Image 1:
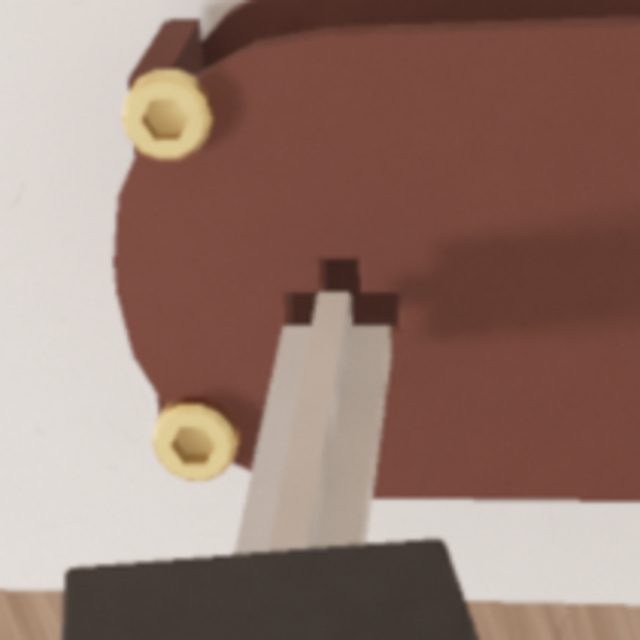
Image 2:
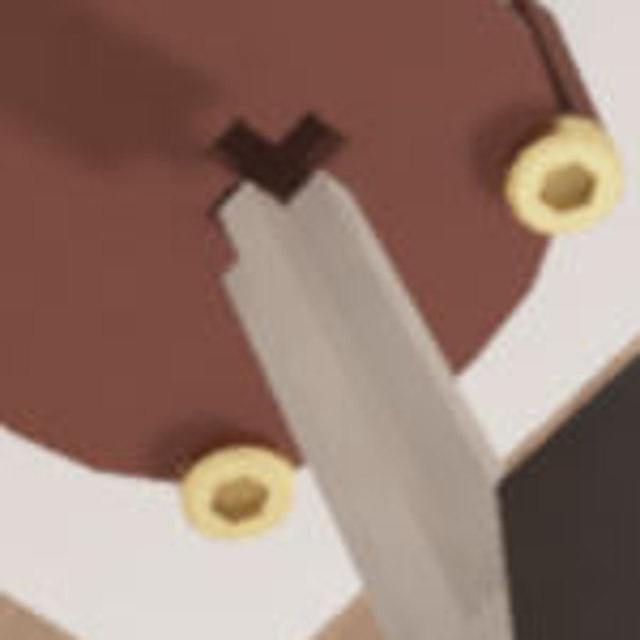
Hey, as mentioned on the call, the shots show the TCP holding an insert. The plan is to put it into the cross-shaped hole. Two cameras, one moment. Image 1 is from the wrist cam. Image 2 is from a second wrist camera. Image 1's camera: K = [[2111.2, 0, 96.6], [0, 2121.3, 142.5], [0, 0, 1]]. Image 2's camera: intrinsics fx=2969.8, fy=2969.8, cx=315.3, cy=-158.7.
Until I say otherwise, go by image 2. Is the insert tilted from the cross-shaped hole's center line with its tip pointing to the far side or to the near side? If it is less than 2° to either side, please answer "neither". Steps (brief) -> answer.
Tip at (286, 235)
30 mm back along its center line: (445, 549)
If it were straight, that would be at (379, 610)
The difference has a component of 38.2 px to the near side
At about 17.48 px/mm, that's 38.2 / 17.48 = 2.2 mm
Its rear end leans asin(2.2 / 30) = 4° that way, so its tip points to the far side
Final answer: Far side

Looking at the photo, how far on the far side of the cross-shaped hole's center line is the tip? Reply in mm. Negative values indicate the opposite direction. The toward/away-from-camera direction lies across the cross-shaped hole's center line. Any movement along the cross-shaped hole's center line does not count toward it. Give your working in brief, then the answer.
Image 2: tip at (286, 235), cross-shaped hole at (275, 178)
Image 1: tip at (337, 338), cross-shaped hole at (343, 311)
Let g be the gap along the axis, d the offset away from image 2's camera, and s the offset to the right in image 2
s ≈ -0.2 mm
In image 2 it looks 3.0 mm out along the axis: 0.55 g + 0.83 d = 3.0
In image 1 it looks 0.0 mm across the axis (right is positive): -0.94 d - 0.34 s = 0.0
Solving: g = 5.3 mm, d = 0.1 mm
Final answer: +0.1

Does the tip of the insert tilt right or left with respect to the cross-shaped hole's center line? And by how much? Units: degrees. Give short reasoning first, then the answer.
Tip at (286, 235)
30 mm back along its center line: (445, 549)
If it were straight, that would be at (379, 610)
The difference has a component of 78.2 px right
At about 22.62 px/mm, that's 78.2 / 22.62 = 3.5 mm
Its rear end leans asin(3.5 / 30) = 7° that way, so its tip points left
Final answer: 7° left
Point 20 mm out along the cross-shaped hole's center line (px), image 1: (315, 429)
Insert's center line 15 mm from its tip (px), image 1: (316, 456)
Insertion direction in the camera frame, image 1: [0.20, -0.32, 0.92]
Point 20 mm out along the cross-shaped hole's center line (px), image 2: (330, 398)
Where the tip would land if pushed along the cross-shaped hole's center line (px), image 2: (272, 180)
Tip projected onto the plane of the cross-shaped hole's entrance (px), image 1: (344, 309)

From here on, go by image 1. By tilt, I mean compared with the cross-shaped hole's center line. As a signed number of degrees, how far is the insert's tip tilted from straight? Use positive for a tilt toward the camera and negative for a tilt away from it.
+8°
